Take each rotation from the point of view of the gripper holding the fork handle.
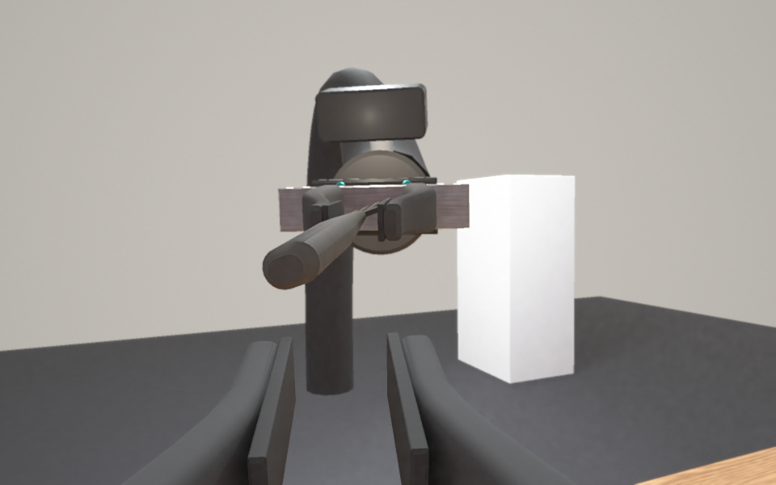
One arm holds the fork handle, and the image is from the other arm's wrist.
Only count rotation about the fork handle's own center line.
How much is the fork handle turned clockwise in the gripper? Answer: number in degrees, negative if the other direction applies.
+19

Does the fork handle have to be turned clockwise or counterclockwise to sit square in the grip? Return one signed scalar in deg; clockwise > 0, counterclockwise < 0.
-19
